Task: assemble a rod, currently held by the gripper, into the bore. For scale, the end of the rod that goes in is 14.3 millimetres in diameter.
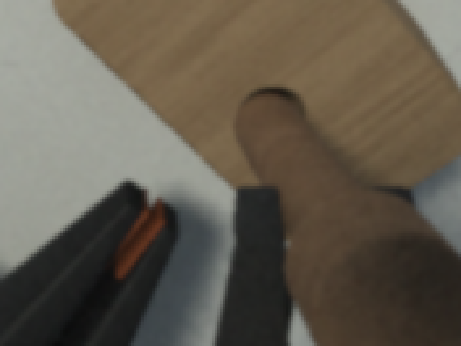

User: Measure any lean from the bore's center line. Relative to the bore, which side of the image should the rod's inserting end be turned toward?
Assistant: Right

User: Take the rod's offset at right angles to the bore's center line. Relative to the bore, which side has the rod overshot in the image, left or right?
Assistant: Left

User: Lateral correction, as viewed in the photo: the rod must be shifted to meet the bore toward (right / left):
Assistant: Right

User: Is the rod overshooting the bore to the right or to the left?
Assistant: left

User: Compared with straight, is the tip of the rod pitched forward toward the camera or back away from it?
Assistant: The tip is pitched back away from the camera.

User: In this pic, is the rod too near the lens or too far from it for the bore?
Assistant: Too near

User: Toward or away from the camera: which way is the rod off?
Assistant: Toward the camera

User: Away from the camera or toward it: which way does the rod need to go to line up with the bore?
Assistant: away
